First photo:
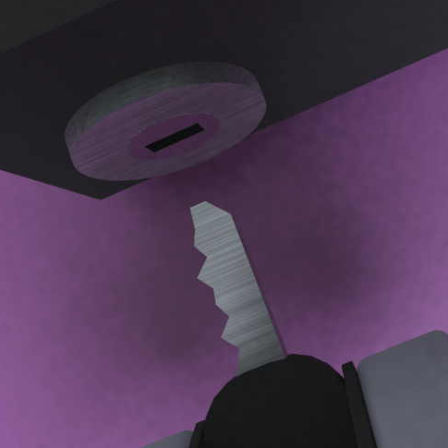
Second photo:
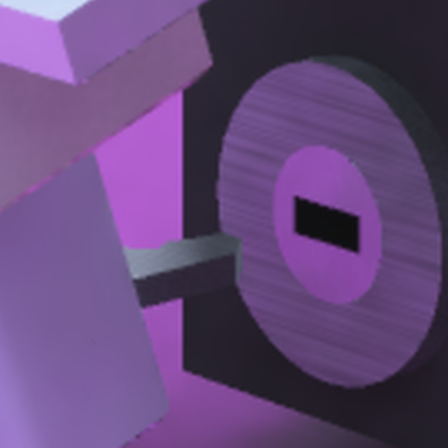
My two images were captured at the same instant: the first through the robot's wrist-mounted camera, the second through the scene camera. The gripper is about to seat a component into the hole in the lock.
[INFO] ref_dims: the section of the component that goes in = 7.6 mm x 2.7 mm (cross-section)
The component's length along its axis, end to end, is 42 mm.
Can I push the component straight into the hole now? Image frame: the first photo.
Yes. It's lined up and straight, so slide it straight in.
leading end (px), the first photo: (200, 205)
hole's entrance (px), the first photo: (175, 137)
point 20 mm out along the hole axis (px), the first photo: (223, 269)
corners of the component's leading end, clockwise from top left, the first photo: (190, 207), (205, 201), (211, 204), (196, 210)
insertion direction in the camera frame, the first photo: [-0.37, -0.91, 0.19]
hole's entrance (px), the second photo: (327, 224)
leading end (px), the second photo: (233, 251)
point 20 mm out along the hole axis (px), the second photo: (147, 271)
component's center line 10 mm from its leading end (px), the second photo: (141, 274)
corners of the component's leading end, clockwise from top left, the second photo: (224, 232), (242, 238), (242, 269), (224, 263)
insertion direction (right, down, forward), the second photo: [0.73, -0.21, 0.65]
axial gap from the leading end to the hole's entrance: 10.6 mm
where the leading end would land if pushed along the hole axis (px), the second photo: (327, 226)
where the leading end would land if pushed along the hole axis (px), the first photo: (175, 138)
